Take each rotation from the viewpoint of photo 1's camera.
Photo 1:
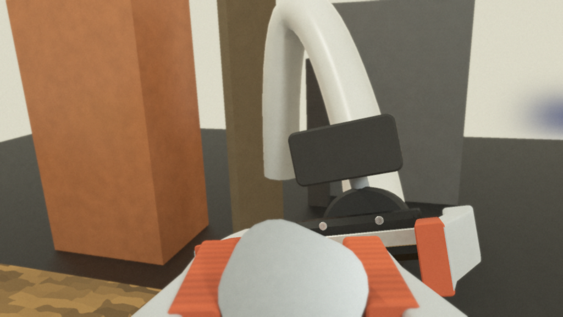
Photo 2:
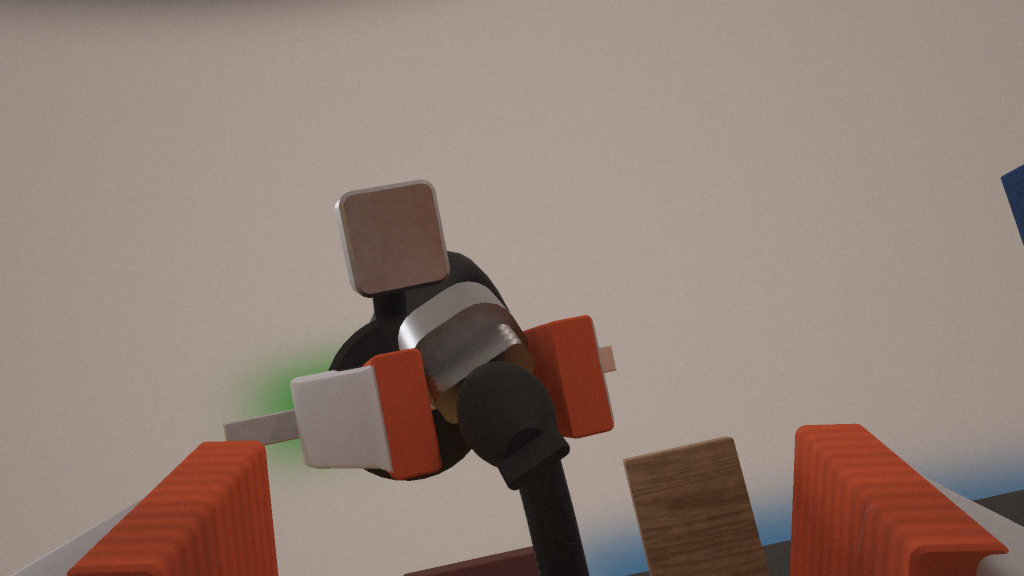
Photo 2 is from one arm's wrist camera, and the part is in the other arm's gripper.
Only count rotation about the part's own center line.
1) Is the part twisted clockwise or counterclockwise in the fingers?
clockwise
